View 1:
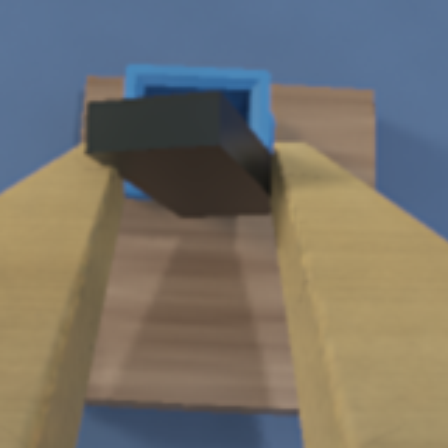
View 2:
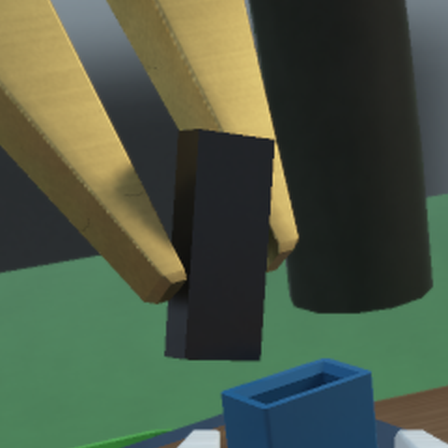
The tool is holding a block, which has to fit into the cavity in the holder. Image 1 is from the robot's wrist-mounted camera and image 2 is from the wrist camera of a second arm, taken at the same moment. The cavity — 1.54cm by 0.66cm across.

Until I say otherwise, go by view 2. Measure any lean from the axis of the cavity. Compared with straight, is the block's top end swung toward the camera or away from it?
The top end is swung away from the camera.
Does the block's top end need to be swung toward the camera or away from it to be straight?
The top end needs to be swung toward the camera.
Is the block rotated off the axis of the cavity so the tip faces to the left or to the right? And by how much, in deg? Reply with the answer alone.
left, 10°
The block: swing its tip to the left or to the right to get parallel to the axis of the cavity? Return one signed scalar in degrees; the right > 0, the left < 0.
10
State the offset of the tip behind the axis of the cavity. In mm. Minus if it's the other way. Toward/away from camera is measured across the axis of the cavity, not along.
8.6
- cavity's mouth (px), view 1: (196, 105)
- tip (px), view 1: (234, 195)
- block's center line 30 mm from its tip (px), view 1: (166, 135)
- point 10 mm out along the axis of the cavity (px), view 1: (197, 75)
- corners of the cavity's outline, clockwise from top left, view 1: (143, 81), (251, 86), (250, 129), (140, 124)
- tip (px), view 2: (212, 359)
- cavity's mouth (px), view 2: (296, 382)
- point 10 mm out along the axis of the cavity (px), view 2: (290, 319)
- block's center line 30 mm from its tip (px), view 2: (225, 168)
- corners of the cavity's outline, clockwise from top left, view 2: (242, 391), (322, 364), (349, 373), (268, 400)
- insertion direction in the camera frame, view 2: [0.11, 0.95, 0.31]
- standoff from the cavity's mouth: 2.5 mm
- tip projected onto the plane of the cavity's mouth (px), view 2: (214, 373)
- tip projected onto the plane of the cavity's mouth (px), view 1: (233, 201)
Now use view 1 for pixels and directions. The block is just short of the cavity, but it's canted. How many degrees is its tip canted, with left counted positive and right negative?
-16°
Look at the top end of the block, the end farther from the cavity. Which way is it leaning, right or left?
Left
